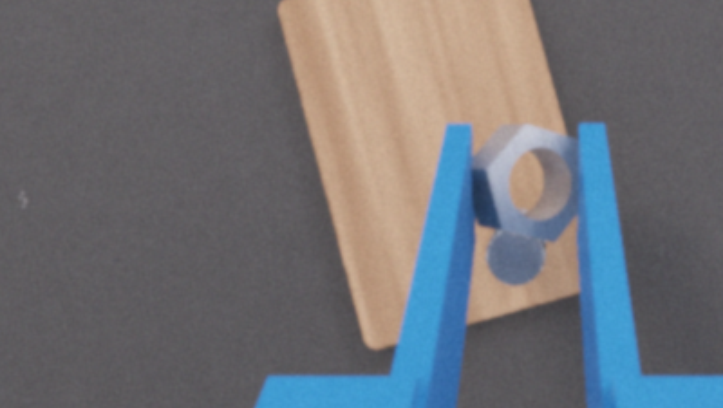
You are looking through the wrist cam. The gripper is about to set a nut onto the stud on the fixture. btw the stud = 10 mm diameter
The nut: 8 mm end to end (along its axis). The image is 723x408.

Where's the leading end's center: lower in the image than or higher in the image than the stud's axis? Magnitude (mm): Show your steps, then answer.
Leading end at x=513, y=181, stud at x=515, y=256
Gap along the axis ≈ 5.6 mm
Pushed straight on, it lands at x=515, y=178
Its miss has a component of 78.2 px toward the top of the picture
Scale that way ≈ 6.13 px/mm
Offset = 78.2 / 6.13 = 12.8 mm
Answer: higher, 12.8 mm

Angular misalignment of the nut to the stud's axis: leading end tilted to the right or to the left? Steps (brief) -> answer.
Leading end at x=513, y=181
10 mm back along its center line: x=545, y=183
If it were straight, that would be at x=511, y=186
The difference has a component of 33.7 px to the right
At about 6.77 px/mm, that's 33.7 / 6.77 = 5.0 mm
Its tail end leans asin(5.0 / 10) = 30° that way, so its leading end points to the left
Answer: left

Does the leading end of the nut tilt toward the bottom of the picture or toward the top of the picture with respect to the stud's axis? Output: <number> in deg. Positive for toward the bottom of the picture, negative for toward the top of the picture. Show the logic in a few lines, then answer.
Leading end at x=513, y=181
10 mm back along its center line: x=545, y=183
If it were straight, that would be at x=511, y=186
The difference has a component of 2.0 px toward the top of the picture
At about 6.8 px/mm, that's 2.0 / 6.8 = 0.3 mm
Its tail end leans asin(0.3 / 10) = 2° that way, so its leading end points toward the bottom of the picture
Answer: +2
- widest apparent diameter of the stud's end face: 59 px
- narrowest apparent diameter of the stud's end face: 58 px
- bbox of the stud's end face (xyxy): [486, 227, 544, 286]
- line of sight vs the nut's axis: 28°
